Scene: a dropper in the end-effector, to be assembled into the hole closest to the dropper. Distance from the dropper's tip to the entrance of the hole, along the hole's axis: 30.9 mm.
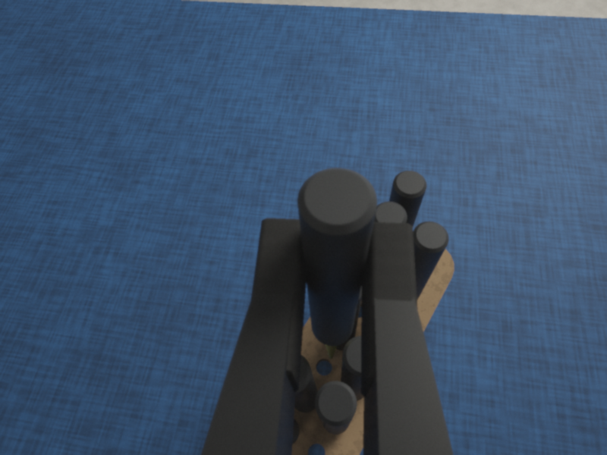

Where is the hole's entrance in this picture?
(324, 367)

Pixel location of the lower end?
(330, 357)

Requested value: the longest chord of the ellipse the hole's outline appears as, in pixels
17

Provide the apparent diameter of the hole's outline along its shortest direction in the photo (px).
16

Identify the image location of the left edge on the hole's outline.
(315, 367)

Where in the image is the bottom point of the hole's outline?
(324, 375)

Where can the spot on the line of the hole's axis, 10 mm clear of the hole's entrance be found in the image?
(323, 362)

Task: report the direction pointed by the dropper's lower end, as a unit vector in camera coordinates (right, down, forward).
[0.04, 0.49, 0.87]

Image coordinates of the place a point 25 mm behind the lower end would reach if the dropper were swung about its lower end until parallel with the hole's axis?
(330, 340)

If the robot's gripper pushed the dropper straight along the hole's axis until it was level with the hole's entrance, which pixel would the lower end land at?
(331, 372)

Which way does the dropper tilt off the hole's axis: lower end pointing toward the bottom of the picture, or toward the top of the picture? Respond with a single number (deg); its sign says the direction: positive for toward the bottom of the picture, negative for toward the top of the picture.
+1

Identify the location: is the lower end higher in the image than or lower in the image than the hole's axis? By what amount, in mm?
2.0 mm lower

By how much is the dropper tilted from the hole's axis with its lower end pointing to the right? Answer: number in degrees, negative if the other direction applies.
-1

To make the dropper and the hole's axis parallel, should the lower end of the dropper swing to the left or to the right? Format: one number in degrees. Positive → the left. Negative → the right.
-1
